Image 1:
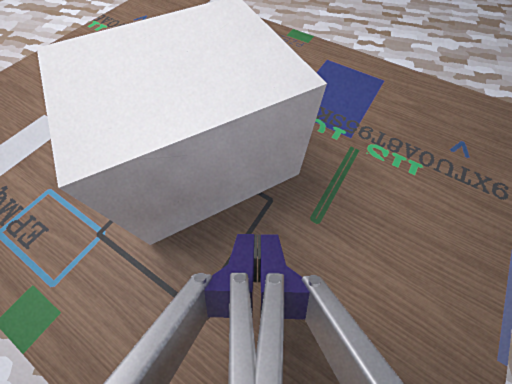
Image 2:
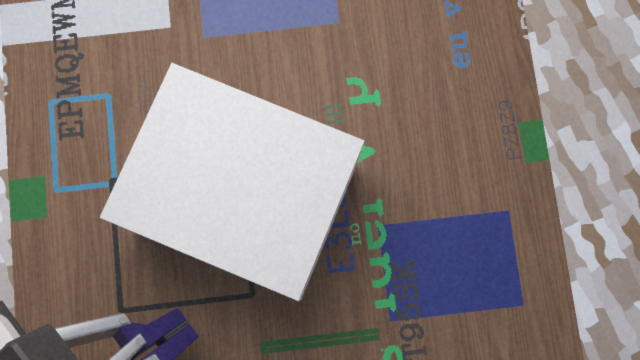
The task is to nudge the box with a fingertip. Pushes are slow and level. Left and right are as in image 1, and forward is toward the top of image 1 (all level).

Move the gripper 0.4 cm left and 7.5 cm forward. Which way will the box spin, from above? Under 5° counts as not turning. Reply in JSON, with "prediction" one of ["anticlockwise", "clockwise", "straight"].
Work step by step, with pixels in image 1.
The push goes from (257, 246) to (250, 135).
In image 1, it goes mostly up.
The center of mass is at (192, 122). Projected to the push's height, it's at (196, 133).
The push's line passes right of the center of mass.
Pushing up, right of the center of mass, turns it counterclockwise.
Answer: {"prediction": "anticlockwise"}
